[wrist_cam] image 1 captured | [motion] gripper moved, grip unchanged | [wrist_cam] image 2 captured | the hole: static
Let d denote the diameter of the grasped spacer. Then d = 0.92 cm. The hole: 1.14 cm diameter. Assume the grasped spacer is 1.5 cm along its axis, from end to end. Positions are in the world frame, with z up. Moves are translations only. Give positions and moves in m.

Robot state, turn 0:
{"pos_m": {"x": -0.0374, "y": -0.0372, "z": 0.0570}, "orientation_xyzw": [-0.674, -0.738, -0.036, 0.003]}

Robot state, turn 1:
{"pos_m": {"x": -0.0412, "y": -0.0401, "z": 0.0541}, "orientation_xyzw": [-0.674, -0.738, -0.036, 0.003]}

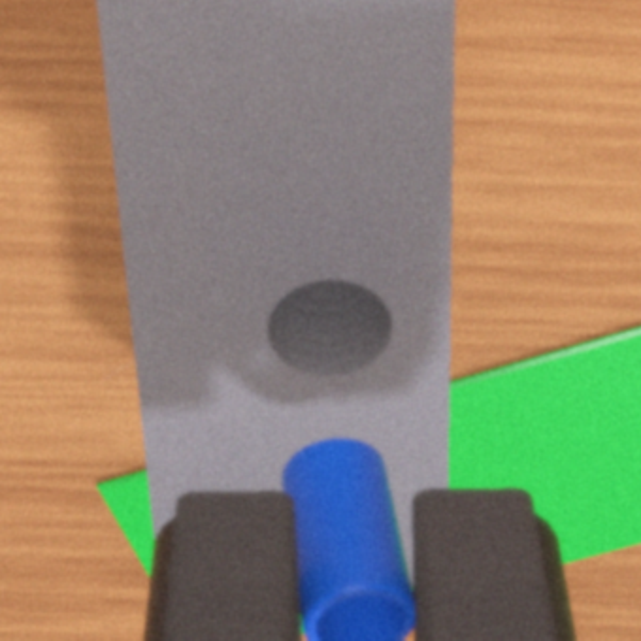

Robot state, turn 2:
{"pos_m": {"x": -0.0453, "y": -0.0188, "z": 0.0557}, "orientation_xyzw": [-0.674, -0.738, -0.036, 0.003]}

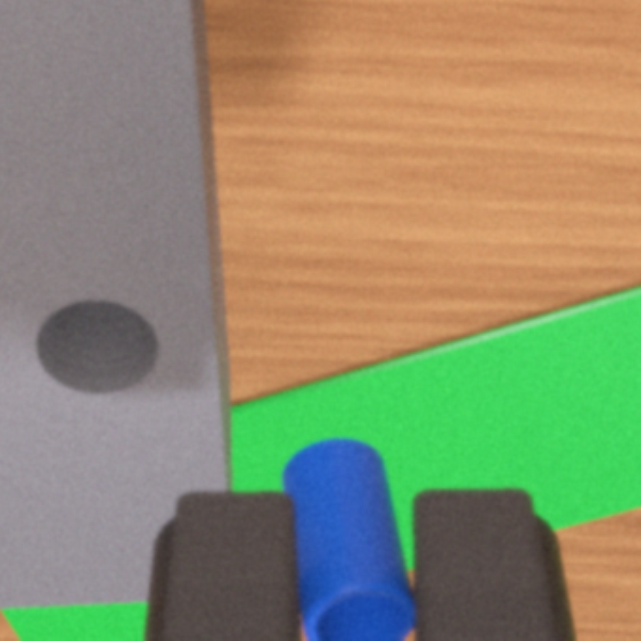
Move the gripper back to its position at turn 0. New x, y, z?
{"x": -0.0374, "y": -0.0372, "z": 0.0570}
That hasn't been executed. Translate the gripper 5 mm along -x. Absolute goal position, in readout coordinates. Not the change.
{"x": -0.0503, "y": -0.0188, "z": 0.0557}
